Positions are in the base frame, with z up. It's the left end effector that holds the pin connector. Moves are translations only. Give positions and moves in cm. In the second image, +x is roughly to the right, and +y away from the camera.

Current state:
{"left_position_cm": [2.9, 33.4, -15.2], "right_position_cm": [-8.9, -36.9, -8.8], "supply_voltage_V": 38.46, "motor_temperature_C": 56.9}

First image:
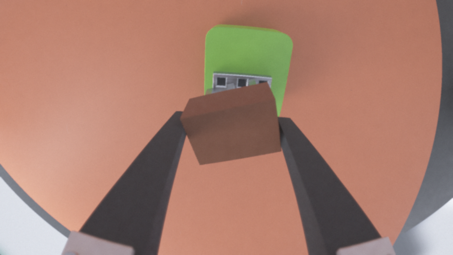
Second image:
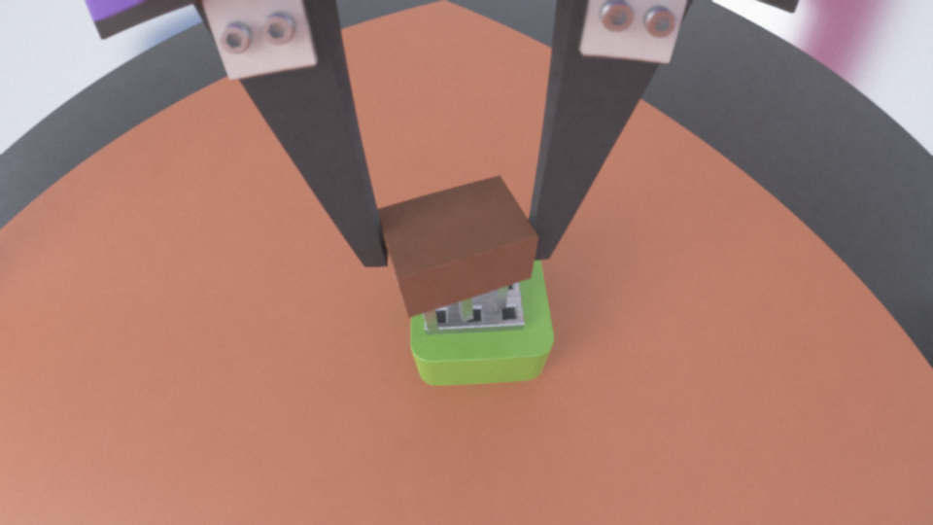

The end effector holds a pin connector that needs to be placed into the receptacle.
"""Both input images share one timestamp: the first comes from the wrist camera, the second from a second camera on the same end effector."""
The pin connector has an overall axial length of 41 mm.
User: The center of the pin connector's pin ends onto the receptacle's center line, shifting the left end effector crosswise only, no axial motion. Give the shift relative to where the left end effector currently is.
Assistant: [0.4, 0.2, 0.0]
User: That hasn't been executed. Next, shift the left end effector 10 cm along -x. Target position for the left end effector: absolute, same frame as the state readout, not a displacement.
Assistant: [-7.1, 33.4, -15.2]
